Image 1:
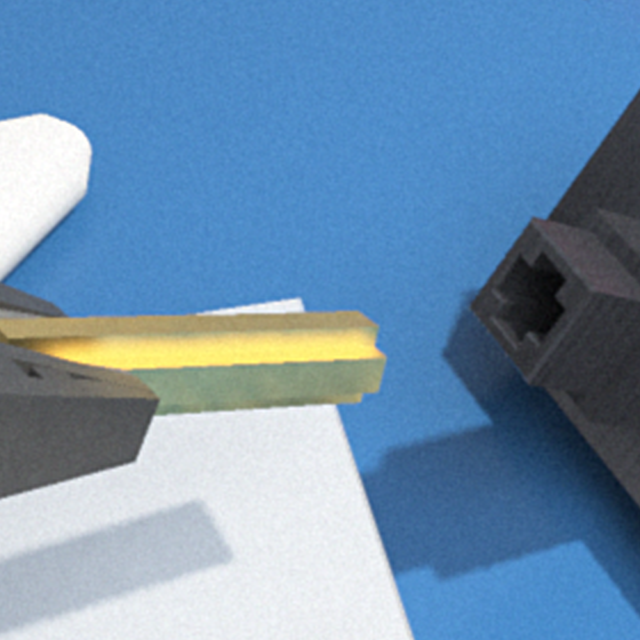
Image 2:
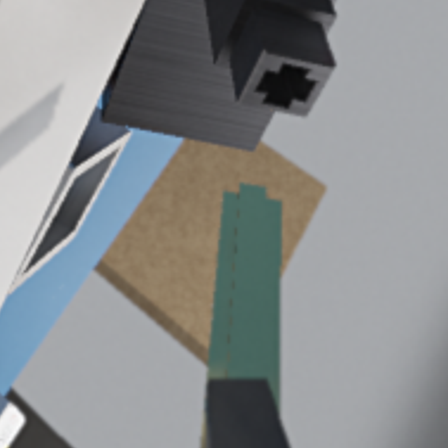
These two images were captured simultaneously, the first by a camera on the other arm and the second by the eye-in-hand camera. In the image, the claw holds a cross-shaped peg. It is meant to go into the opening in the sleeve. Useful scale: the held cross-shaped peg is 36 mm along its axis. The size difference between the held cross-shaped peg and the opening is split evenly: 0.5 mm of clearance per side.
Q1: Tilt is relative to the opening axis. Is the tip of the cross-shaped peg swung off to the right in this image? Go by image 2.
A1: Yes.
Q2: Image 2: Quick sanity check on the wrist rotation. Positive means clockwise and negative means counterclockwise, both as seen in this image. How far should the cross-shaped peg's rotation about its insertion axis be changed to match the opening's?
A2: 16°
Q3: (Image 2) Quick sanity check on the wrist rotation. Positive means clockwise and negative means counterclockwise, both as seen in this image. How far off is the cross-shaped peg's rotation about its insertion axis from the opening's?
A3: -16°
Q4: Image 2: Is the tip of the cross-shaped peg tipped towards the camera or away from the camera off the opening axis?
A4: away
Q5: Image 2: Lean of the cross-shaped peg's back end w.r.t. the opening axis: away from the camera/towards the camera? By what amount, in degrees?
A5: towards, 5 deg
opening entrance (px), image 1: (528, 299)
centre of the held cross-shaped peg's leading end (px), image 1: (359, 356)
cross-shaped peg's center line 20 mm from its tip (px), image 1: (167, 365)
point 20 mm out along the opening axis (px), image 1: (385, 267)
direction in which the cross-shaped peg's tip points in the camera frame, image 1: [0.78, -0.03, 0.63]
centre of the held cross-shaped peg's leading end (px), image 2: (251, 204)
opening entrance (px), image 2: (286, 86)
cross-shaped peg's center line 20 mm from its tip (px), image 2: (243, 360)
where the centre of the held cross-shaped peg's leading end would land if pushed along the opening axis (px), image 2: (231, 92)
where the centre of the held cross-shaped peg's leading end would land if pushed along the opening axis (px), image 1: (502, 380)
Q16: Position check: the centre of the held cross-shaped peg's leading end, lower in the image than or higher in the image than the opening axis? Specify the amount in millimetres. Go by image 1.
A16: lower, 8.5 mm
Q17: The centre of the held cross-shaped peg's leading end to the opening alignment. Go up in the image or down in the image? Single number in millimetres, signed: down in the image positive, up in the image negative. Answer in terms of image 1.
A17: -8.5
